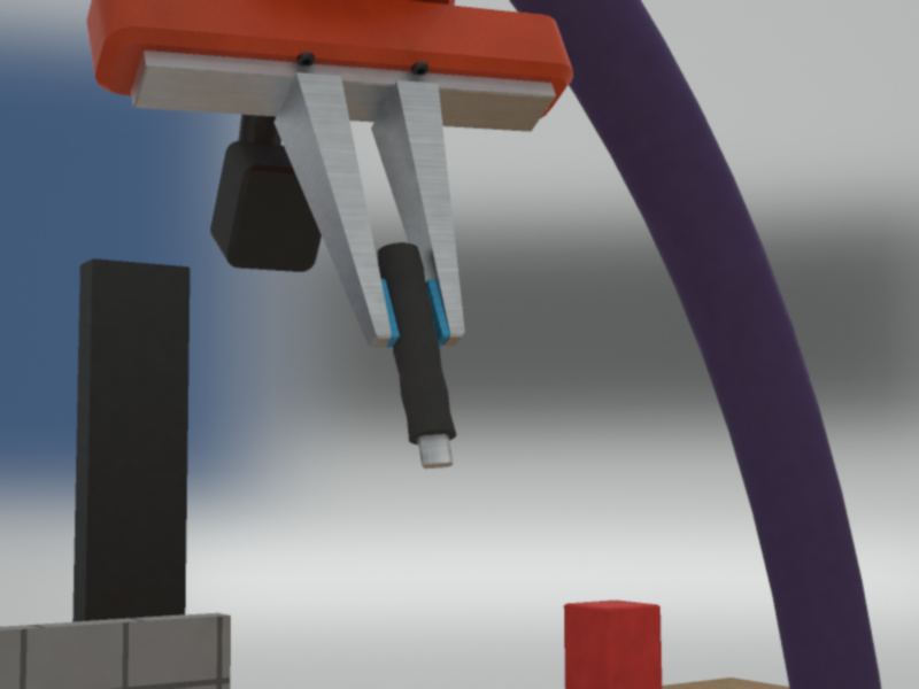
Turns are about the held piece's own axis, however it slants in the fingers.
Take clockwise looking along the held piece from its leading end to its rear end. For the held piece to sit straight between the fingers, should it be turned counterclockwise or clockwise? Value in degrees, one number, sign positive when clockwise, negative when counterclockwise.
9
